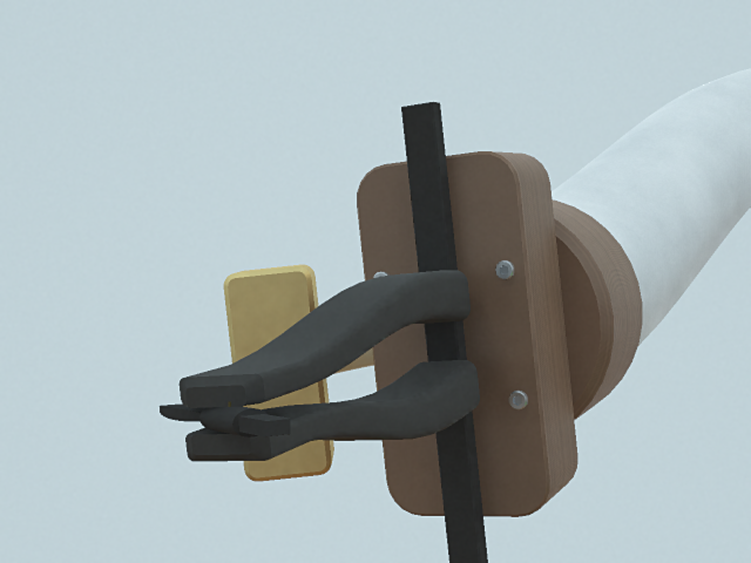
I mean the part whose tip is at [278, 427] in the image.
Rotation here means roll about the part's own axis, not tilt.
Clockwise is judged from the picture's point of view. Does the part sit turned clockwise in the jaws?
Yes
